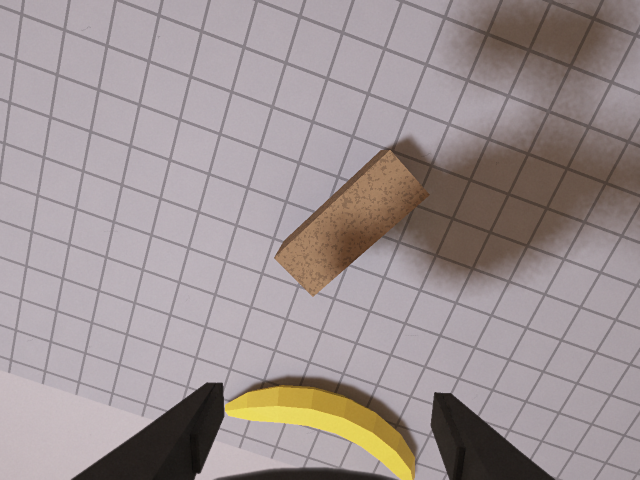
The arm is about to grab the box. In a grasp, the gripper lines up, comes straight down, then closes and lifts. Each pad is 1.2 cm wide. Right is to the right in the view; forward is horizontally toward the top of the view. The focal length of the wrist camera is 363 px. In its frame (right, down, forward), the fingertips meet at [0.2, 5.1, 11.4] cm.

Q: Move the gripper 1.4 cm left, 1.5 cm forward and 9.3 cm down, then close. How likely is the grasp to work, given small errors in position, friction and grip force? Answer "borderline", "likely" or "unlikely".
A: unlikely
